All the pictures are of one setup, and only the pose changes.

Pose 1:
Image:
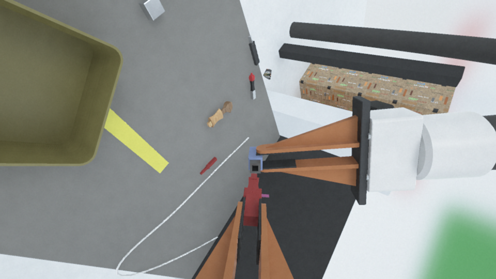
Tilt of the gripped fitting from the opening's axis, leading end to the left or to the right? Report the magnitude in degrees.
0 degrees
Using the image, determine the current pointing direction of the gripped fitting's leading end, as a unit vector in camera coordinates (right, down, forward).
[0.06, -0.34, 0.94]

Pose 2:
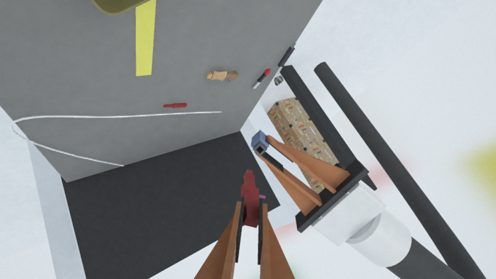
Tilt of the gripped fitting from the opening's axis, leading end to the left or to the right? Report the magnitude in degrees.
Left, 5 degrees
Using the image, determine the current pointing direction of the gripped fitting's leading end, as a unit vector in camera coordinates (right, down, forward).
[-0.03, -0.41, 0.91]

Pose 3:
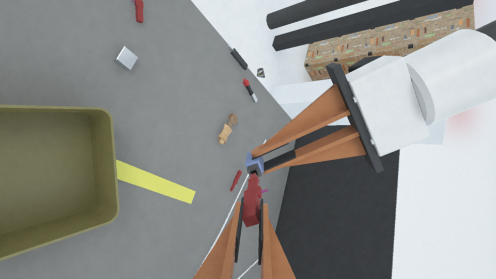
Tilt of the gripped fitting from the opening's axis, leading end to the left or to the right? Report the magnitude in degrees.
0 degrees
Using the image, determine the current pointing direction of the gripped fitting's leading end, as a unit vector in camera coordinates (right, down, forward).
[0.06, -0.34, 0.94]

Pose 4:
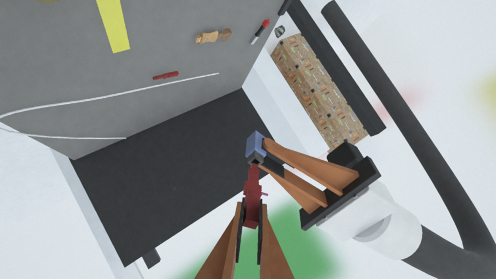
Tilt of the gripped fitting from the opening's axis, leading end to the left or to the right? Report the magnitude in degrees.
0 degrees
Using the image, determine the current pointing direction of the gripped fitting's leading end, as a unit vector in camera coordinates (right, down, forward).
[0.06, -0.55, 0.84]

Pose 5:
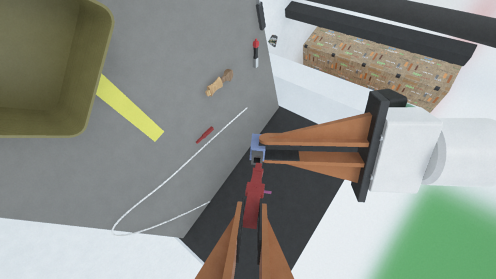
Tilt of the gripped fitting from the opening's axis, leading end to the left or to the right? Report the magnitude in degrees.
Right, 4 degrees
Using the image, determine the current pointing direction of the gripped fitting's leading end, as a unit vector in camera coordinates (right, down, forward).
[0.14, -0.56, 0.82]

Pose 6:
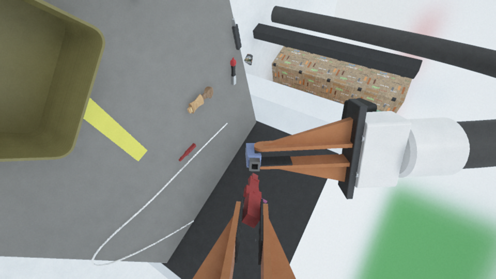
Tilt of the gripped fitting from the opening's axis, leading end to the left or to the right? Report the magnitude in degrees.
Right, 6 degrees
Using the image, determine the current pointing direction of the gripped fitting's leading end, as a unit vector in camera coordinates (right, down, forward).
[0.06, -0.34, 0.94]

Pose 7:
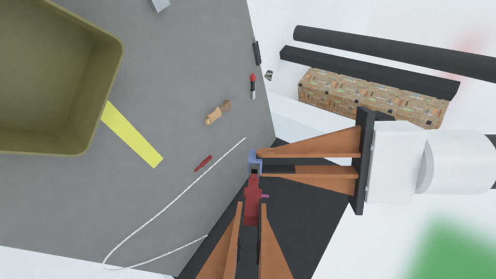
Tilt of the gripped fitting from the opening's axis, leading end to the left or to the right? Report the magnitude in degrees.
0 degrees
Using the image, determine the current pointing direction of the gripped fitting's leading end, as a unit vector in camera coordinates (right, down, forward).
[0.06, -0.34, 0.94]
